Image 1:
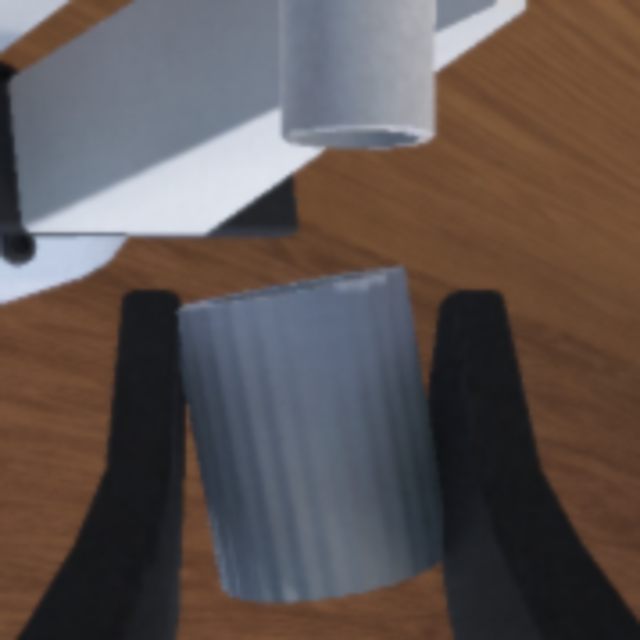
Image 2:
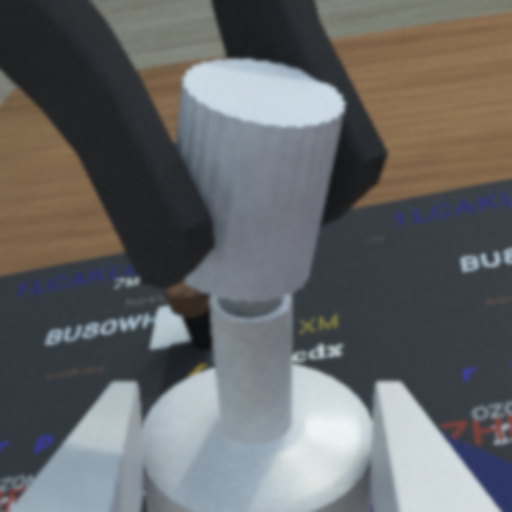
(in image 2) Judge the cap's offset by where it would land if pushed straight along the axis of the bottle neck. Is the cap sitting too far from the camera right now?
No
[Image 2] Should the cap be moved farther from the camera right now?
Yes
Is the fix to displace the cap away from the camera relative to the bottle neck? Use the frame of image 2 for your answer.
Yes
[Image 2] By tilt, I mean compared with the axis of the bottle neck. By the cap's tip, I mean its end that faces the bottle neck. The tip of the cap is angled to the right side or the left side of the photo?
It is angled to the left side.
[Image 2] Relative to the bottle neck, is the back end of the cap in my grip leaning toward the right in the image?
Yes
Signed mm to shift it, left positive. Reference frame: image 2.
-1.4 mm
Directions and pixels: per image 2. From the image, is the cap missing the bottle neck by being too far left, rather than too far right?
Yes
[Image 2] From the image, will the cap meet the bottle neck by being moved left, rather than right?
No
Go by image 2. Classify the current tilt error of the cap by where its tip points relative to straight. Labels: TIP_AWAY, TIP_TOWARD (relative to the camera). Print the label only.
TIP_TOWARD
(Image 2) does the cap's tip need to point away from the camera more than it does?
yes
